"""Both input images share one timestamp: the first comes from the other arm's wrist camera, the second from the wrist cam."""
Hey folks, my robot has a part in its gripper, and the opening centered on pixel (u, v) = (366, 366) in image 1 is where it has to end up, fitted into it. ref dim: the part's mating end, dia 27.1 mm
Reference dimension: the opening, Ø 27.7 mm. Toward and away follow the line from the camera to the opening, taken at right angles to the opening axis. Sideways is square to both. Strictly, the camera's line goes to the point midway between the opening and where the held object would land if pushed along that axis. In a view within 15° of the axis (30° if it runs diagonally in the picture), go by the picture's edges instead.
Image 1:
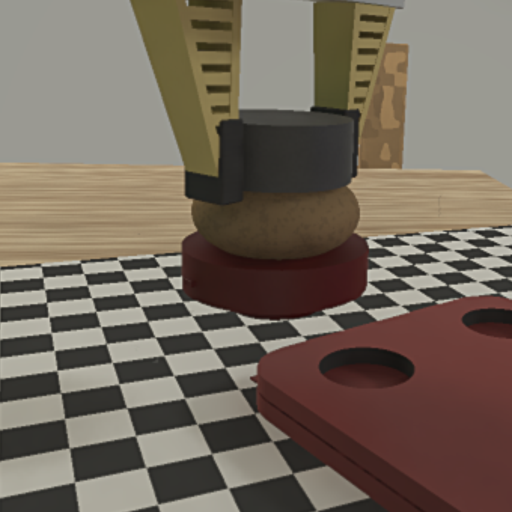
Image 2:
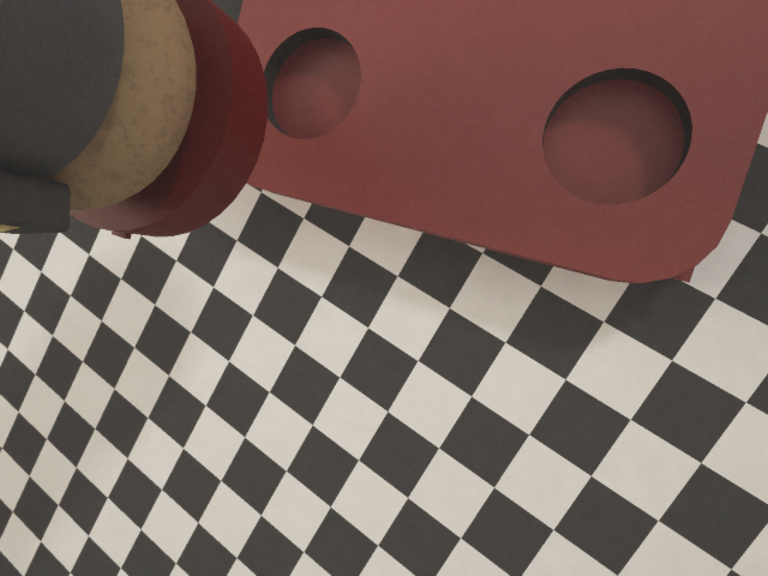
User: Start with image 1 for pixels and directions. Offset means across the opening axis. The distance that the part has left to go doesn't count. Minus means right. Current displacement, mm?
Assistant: 26.1 mm
